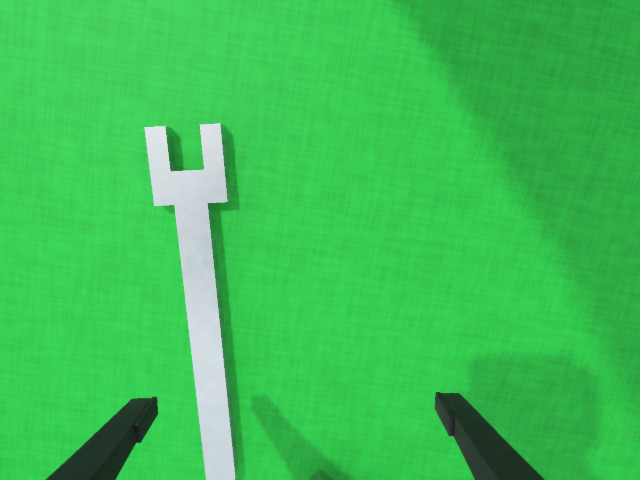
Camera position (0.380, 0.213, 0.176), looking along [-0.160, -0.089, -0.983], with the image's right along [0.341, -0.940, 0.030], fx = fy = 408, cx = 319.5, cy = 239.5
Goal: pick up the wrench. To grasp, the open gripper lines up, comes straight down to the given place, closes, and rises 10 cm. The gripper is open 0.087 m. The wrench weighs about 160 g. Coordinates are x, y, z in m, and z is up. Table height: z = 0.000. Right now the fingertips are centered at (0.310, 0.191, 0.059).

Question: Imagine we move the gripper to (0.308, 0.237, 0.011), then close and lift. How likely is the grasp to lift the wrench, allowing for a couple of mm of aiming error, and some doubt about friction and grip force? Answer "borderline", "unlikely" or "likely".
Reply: unlikely
